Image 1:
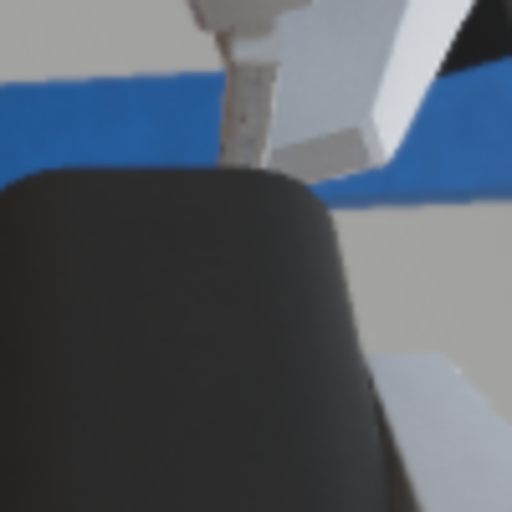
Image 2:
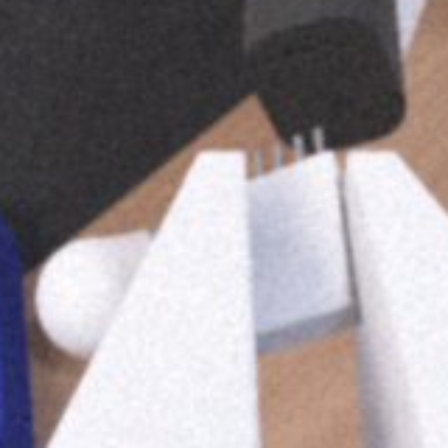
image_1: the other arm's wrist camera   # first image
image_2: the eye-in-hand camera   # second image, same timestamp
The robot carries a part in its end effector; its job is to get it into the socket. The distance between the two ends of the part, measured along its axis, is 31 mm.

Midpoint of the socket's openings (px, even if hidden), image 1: (262, 302)
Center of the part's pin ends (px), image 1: (244, 184)
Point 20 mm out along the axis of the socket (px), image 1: (237, 140)
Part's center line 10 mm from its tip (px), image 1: (250, 101)
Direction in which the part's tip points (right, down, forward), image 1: [-0.12, 0.73, -0.67]
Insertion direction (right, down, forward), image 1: [-0.01, 0.66, -0.75]
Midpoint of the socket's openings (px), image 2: (299, 52)
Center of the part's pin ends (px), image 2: (288, 141)
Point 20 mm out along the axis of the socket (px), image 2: (299, 164)
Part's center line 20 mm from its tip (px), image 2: (297, 254)
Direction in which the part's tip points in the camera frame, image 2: [0.03, -0.65, 0.76]
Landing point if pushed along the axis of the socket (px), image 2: (289, 54)
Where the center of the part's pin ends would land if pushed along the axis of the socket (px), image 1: (264, 318)
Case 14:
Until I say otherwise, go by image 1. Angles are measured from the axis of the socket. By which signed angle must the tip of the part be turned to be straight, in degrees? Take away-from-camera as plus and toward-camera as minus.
-5°
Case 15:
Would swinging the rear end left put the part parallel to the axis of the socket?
Yes
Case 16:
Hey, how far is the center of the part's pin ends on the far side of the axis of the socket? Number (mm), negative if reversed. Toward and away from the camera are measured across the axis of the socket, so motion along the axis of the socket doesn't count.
+1.3
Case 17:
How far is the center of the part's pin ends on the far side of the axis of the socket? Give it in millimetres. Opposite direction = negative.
+1.3
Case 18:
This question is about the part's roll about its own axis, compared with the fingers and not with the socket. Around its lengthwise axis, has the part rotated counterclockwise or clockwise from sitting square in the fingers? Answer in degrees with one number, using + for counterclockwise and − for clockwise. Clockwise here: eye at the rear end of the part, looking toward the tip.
+25
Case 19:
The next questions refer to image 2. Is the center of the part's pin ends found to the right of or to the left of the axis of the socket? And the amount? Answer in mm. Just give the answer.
1.3 mm left
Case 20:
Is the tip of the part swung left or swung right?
It's swung left.
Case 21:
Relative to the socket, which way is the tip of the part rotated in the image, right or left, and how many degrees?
Left, 3 degrees
